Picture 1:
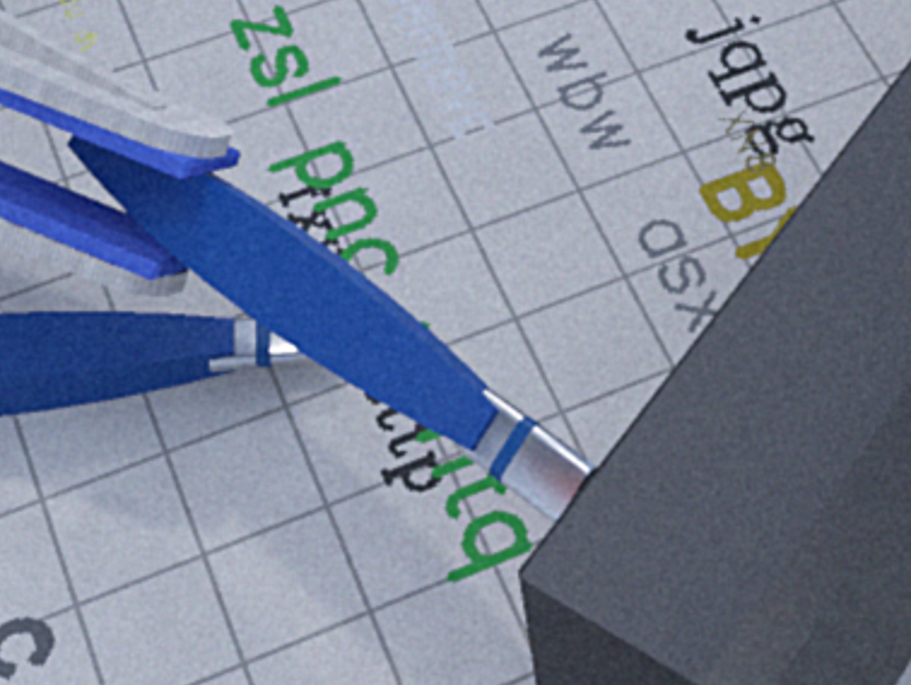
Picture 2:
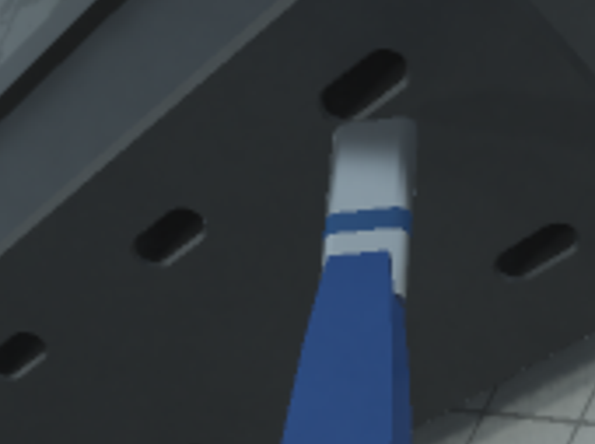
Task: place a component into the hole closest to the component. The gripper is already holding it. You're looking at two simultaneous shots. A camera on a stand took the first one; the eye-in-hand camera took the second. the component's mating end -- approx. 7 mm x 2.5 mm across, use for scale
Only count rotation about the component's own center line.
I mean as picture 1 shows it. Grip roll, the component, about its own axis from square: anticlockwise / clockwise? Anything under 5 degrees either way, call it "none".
clockwise

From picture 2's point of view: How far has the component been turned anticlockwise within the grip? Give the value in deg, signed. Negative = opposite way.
16
